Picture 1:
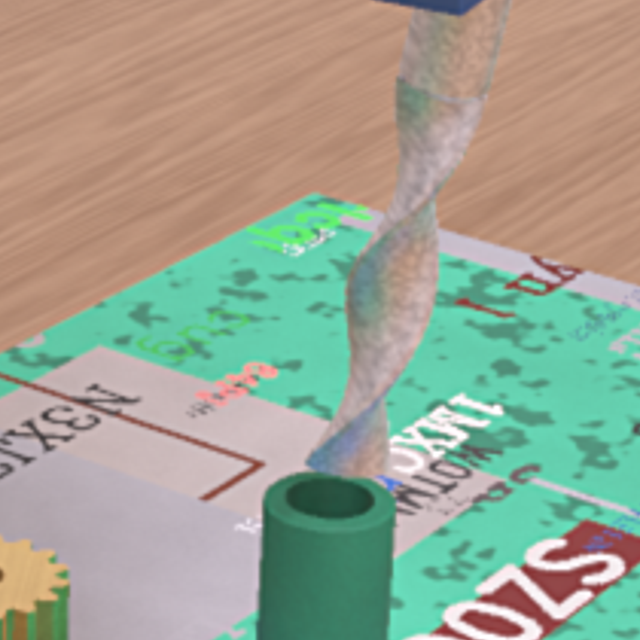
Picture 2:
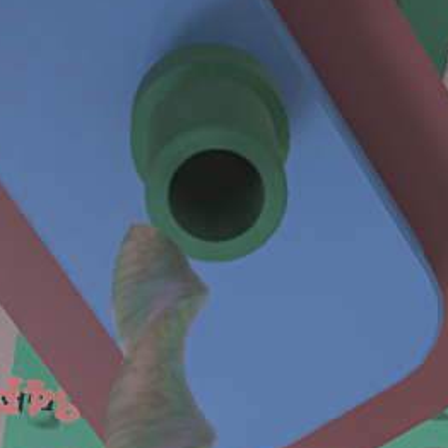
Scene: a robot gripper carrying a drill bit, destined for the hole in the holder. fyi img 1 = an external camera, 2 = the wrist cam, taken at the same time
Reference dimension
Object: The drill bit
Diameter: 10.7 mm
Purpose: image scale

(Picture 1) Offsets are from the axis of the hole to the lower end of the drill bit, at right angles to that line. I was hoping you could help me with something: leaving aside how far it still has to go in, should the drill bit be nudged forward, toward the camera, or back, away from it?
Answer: back
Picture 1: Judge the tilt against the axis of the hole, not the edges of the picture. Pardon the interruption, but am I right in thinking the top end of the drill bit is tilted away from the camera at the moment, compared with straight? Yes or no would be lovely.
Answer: No
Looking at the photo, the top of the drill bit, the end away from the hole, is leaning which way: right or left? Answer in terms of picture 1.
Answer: right
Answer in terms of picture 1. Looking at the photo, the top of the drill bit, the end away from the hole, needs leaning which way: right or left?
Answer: left
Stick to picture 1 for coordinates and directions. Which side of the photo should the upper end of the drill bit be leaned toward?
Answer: The left.
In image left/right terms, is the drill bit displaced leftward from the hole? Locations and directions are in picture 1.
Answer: No
